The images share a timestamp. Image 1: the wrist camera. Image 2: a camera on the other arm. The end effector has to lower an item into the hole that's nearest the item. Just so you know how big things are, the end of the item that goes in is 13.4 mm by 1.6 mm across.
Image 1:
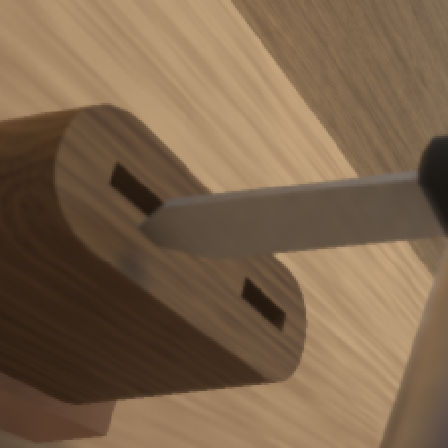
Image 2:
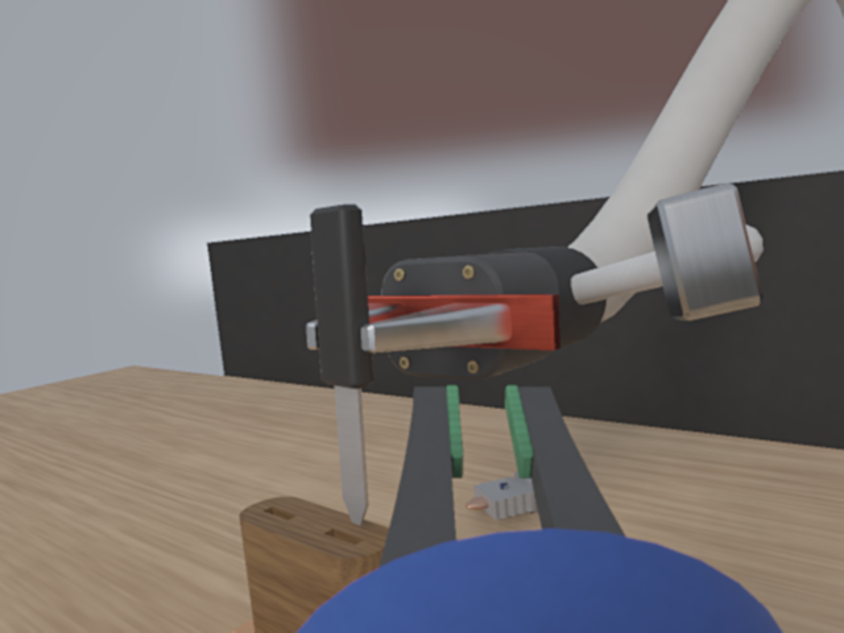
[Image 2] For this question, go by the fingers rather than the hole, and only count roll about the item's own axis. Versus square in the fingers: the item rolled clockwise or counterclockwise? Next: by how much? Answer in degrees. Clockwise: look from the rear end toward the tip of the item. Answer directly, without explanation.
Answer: clockwise, 10 deg
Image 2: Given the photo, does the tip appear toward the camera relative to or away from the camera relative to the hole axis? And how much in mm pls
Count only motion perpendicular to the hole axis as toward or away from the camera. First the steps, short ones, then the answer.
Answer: Image 2: tip at (356, 523), hole at (343, 536)
Image 1: tip at (148, 235), hole at (147, 202)
Let g be the gap along the axis, d the offset away from image 2's camera, and s the offset to the right in image 2
s ≈ 5.0 mm
In image 2 it looks 3.6 mm out along the axis: 0.91 g + 0.41 d = 3.6
In image 1 it looks 5.2 mm across the axis (down is positive): 0.98 d + 0.18 s = 5.2
Solving: g = 2.0 mm, d = 4.4 mm
Answer: away, 4.4 mm
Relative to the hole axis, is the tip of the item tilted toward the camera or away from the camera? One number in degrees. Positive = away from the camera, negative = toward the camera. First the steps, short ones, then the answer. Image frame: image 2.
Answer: Tip at (356, 523)
50 mm back along its center line: (347, 381)
If it were straight, that would be at (341, 383)
The difference has a component of 0.8 px away from the camera
At about 0.61 px/mm, that's 0.8 / 0.61 = 1.3 mm
Its rear end leans asin(1.3 / 50) = 1° that way, so its tip points toward the camera
Answer: -1
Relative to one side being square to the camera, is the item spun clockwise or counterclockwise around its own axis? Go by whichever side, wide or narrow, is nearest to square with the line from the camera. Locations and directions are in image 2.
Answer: counterclockwise
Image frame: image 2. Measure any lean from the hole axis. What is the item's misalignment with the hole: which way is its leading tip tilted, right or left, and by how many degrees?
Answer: Left, 2 degrees
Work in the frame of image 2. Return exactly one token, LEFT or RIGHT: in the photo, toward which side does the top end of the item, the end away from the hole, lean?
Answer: RIGHT
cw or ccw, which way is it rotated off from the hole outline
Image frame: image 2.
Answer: cw
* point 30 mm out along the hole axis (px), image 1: (317, 175)
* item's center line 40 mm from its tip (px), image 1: (384, 209)
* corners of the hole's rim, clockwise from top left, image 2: (323, 533), (333, 528), (364, 539), (354, 545)
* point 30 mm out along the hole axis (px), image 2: (333, 451)
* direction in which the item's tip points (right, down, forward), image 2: [0.06, 0.99, 0.09]
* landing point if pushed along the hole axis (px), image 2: (357, 529)
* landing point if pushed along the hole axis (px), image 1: (136, 237)
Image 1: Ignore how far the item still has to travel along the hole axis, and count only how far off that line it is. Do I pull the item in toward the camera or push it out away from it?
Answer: Push it out away from the camera, 4.0 mm.
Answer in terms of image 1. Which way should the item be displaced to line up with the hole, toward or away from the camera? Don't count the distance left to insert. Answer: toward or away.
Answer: away
